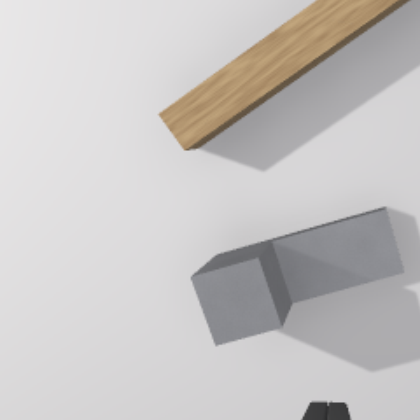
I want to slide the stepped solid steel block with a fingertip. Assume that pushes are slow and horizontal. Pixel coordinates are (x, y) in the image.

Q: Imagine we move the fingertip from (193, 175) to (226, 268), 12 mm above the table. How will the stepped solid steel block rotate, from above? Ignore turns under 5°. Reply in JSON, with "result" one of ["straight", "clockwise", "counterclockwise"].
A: {"result": "counterclockwise"}

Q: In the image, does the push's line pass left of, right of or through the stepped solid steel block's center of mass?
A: Left of it

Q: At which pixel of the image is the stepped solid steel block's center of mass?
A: (273, 279)
